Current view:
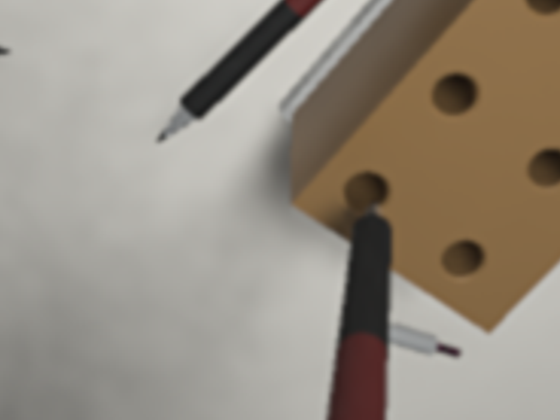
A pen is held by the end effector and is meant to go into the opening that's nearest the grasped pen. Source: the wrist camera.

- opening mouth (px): (366, 194)
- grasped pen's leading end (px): (374, 202)
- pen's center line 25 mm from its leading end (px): (370, 258)
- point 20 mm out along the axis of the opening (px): (374, 243)
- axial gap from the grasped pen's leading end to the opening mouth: 4 mm
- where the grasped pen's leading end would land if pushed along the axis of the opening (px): (373, 193)
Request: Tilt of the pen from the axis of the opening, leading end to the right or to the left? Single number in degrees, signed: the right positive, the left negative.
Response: 7
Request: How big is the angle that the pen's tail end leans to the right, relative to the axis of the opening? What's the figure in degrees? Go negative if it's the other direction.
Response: -7
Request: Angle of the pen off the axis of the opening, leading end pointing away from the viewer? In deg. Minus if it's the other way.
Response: 7
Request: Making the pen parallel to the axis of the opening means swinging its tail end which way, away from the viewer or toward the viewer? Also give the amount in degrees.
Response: 7° away
